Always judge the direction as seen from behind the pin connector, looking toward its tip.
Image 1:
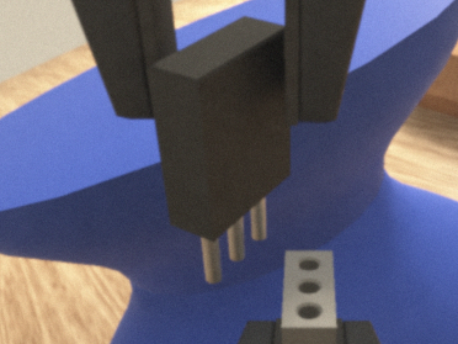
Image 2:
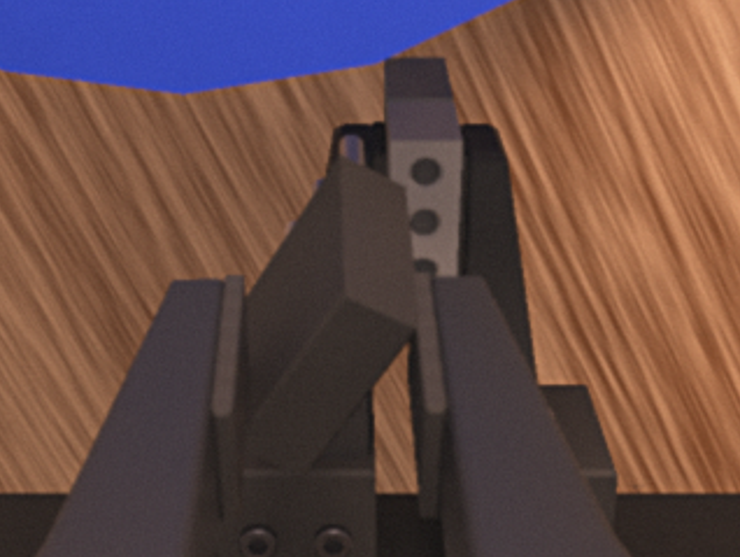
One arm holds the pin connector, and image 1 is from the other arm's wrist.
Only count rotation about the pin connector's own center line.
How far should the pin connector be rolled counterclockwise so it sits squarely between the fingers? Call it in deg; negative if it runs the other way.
30

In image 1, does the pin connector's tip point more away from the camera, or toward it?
away

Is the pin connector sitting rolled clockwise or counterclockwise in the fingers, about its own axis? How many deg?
30° clockwise
